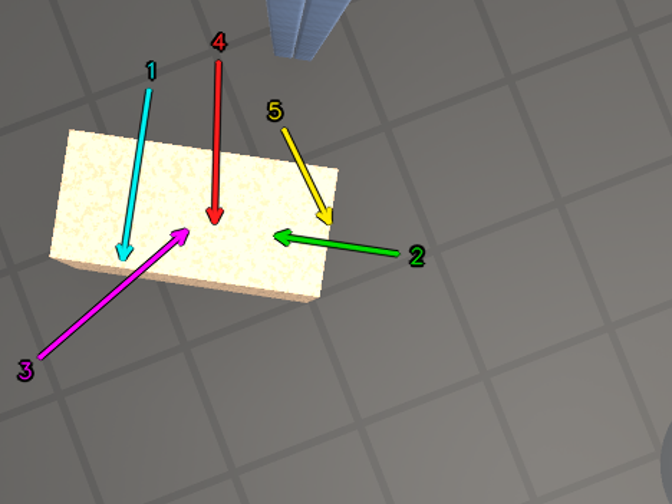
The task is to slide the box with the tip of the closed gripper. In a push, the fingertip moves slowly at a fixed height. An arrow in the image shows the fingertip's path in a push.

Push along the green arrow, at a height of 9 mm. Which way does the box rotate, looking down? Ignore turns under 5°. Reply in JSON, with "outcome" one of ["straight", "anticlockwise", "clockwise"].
{"outcome": "straight"}
